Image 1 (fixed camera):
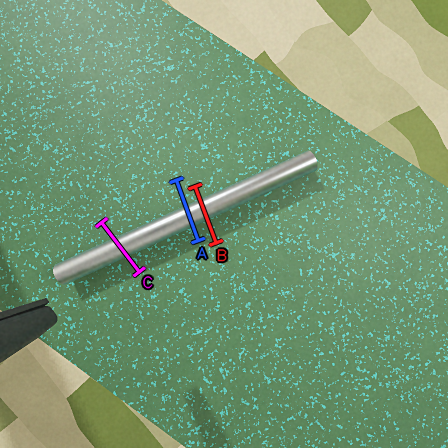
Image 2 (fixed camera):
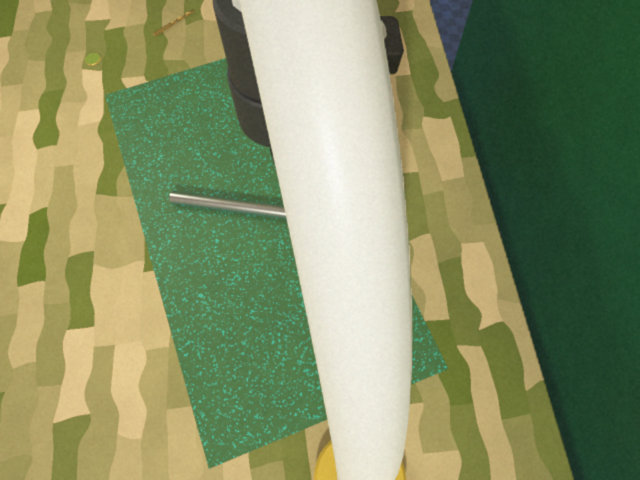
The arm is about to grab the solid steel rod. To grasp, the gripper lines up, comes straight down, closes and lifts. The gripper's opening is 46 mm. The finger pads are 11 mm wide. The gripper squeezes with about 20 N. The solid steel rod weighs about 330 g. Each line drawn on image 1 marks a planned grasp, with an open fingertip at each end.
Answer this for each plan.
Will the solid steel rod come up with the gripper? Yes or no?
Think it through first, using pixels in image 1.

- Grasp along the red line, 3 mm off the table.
Open fingertips: (195, 186) and (216, 242)
Way in: clear.
The fingers overlap it by 14 mm from their tips.
Width at the pads: 16 mm
Once gripped, the pads press on it head-on.
Weight: about 330 g
Center of mass: (188, 216), 12 mm horizontally from the middle of where it's gripped
The pads can hold that.
Answer: Yes
